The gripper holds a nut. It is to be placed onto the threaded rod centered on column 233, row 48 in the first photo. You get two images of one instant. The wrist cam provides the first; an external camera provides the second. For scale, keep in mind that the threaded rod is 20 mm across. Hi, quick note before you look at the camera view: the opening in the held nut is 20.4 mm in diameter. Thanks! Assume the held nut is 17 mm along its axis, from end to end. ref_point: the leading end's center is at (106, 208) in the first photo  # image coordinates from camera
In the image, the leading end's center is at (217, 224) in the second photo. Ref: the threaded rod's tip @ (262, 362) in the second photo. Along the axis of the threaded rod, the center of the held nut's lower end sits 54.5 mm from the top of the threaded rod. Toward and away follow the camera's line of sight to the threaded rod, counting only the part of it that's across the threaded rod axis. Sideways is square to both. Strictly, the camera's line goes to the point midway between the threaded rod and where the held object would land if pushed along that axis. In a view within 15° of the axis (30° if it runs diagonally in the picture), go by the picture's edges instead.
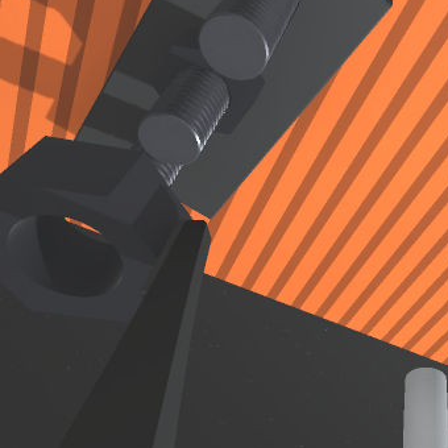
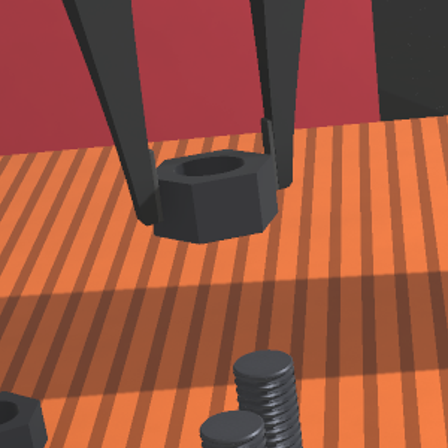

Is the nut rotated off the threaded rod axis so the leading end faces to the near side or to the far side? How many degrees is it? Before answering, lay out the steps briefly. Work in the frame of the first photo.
Leading end at (106, 208)
10 mm back along its center line: (84, 236)
If it were straight, that would be at (83, 238)
The difference has a component of 2.5 px to the near side
At about 3.29 px/mm, that's 2.5 / 3.29 = 0.8 mm
Its rear end leans asin(0.8 / 10) = 5° that way, so its leading end points to the far side
Answer: Far side, 5 degrees
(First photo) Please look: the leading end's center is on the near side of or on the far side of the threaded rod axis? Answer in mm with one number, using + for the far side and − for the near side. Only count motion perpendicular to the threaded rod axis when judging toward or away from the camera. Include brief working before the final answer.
The first photo: leading end at (106, 208), threaded rod at (233, 48)
The second photo: leading end at (217, 224), threaded rod at (262, 362)
Let g be the gap along the axis, d the offset away from the first photo's camera, and s the offset to the right in the first photo
s ≈ -2.0 mm
In the first photo it looks 44.1 mm out along the axis: 0.48 g + 0.88 d + 0.01 s = 44.1
In the second photo it looks 40.7 mm out along the axis: 0.9 g - 0.42 d - 0.13 s = 40.7
Solving: g = 54.5 mm, d = 20.4 mm
Answer: 20.4
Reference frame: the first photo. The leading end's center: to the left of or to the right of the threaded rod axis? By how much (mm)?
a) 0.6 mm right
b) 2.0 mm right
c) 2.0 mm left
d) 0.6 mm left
c
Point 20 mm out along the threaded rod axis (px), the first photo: (211, 79)
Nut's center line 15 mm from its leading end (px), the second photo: (210, 173)
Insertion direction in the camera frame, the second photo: [0.10, 0.85, 0.52]
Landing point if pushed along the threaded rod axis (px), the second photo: (240, 392)
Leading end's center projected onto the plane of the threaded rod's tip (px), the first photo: (191, 93)
